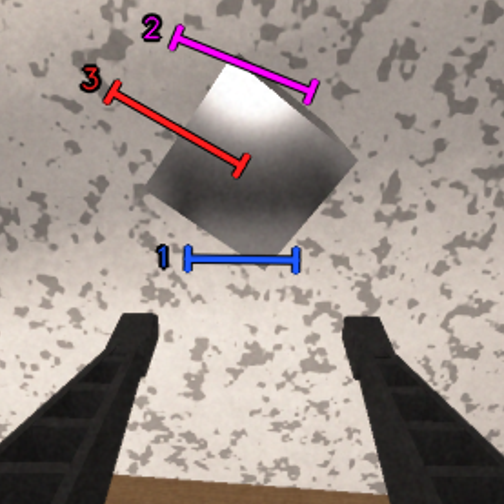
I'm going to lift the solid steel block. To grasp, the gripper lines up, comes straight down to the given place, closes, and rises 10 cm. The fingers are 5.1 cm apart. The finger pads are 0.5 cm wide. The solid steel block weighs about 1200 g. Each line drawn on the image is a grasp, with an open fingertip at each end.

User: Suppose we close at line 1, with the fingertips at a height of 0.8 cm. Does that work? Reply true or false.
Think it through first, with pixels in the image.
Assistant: Open fingertips: [187, 258] and [295, 260]
Way in: clear.
Between the pads: nothing. They close 2.1 cm to the side of it.
Answer: false
